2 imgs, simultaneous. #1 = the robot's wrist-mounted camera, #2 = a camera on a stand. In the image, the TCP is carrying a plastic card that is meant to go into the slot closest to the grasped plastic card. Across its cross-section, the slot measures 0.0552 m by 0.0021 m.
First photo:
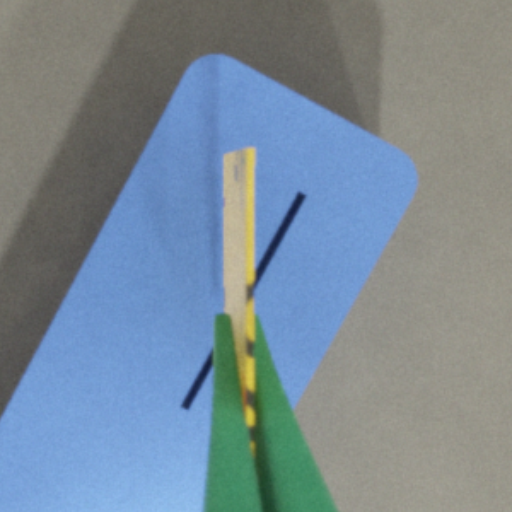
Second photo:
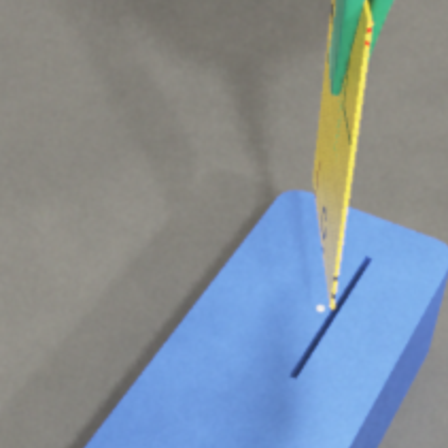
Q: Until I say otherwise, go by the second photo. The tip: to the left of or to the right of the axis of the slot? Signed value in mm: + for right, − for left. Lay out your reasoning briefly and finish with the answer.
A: Tip at x=322, y=241, slot at x=333, y=314
Gap along the axis ≈ 22.5 mm
Pushed straight in, it lands at x=313, y=298
Its miss has a component of 22.3 px left
Scale that way ≈ 3.56 px/mm
Offset = 22.3 / 3.56 = 6.3 mm
Final answer: -6.3

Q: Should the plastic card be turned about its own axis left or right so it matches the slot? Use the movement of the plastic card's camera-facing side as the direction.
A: Left

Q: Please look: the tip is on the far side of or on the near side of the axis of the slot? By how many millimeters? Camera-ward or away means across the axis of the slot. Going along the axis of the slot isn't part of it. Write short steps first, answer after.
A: Tip at x=322, y=241, slot at x=333, y=314
Gap along the axis ≈ 22.5 mm
Pushed straight in, it lands at x=313, y=298
Its miss has a component of 11.7 px to the far side
Scale that way ≈ 2.46 px/mm
Offset = 11.7 / 2.46 = 4.8 mm
Final answer: 4.8 mm to the far side
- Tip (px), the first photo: x=225, y=290
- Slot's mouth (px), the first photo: x=242, y=302
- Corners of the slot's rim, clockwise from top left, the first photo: x=298, y=191, x=306, y=196, x=188, y=410, x=180, y=405
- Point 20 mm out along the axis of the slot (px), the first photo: x=250, y=317
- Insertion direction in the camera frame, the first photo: [0.00, -0.09, 1.00]
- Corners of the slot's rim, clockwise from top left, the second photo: x=365, y=256, x=372, y=259, x=296, y=378, x=289, y=375
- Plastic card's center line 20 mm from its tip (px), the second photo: x=329, y=184
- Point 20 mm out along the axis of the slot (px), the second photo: x=342, y=263
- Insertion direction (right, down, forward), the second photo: [0.01, 0.78, 0.63]
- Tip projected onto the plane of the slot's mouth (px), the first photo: x=219, y=275

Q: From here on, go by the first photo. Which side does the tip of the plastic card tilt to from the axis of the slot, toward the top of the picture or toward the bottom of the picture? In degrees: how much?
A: 1° down
